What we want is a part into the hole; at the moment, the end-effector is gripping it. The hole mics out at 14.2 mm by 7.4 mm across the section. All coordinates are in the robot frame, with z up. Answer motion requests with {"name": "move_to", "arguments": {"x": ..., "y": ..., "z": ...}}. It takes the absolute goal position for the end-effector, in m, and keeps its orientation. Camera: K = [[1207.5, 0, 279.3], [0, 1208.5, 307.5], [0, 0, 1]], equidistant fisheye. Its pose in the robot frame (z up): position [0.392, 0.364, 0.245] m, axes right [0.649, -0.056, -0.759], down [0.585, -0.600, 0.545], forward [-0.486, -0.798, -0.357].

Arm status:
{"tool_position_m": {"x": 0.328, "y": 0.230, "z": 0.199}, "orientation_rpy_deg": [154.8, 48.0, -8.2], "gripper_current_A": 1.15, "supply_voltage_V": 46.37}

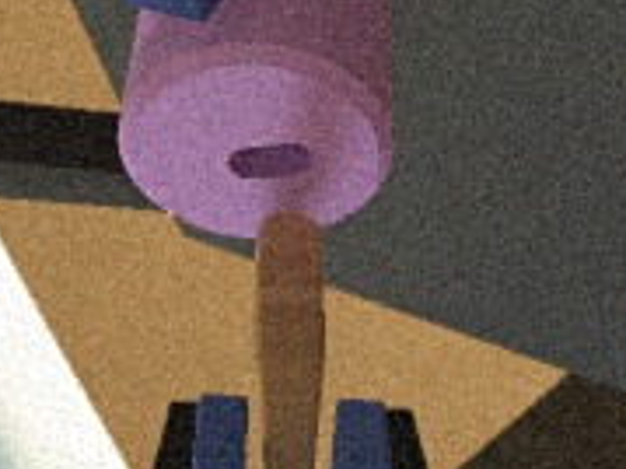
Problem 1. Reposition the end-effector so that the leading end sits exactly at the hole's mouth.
{"name": "move_to", "arguments": {"x": 0.326, "y": 0.243, "z": 0.200}}

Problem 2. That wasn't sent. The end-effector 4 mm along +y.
{"name": "move_to", "arguments": {"x": 0.328, "y": 0.234, "z": 0.199}}
